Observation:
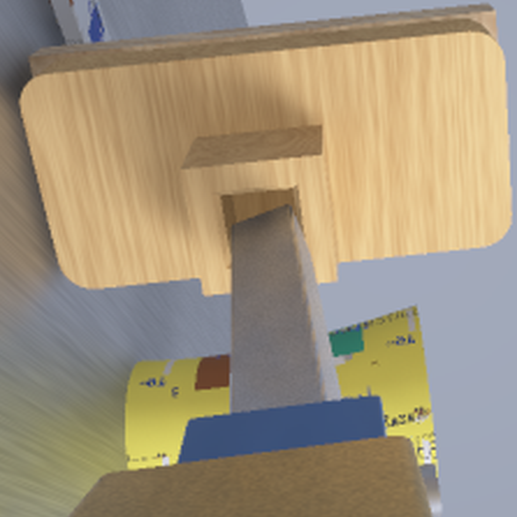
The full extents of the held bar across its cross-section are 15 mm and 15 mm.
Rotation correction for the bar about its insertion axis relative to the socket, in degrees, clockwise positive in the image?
+13
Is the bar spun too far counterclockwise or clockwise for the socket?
Counterclockwise
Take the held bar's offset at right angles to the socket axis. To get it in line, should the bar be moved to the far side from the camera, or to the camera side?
To the camera side, 2.9 mm.
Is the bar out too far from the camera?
Yes
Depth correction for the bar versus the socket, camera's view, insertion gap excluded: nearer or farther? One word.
nearer
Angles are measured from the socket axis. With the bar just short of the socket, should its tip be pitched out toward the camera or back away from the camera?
Out toward the camera
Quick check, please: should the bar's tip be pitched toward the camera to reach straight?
Yes
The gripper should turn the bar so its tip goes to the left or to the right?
So the tip goes to the right.
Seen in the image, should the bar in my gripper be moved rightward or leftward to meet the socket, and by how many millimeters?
Leftward, 3.0 mm
